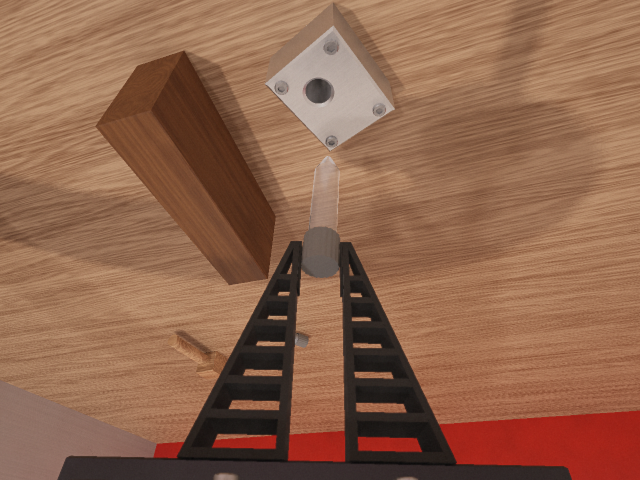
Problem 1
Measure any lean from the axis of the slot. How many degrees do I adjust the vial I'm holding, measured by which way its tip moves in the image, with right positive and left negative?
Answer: -2.6°
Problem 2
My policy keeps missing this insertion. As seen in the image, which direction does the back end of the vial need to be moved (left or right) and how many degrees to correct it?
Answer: Right, 2.6 degrees
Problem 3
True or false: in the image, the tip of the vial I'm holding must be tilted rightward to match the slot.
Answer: False
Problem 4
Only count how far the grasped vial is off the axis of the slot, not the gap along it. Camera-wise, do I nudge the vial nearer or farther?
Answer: nearer
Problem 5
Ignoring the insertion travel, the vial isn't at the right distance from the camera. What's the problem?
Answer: It's too far from the camera.
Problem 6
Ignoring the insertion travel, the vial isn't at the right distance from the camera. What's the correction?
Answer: Bring it closer to the camera.
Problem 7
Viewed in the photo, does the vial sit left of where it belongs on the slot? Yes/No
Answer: No
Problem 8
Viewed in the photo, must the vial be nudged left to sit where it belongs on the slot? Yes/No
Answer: Yes
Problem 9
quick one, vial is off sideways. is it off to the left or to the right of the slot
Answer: to the right
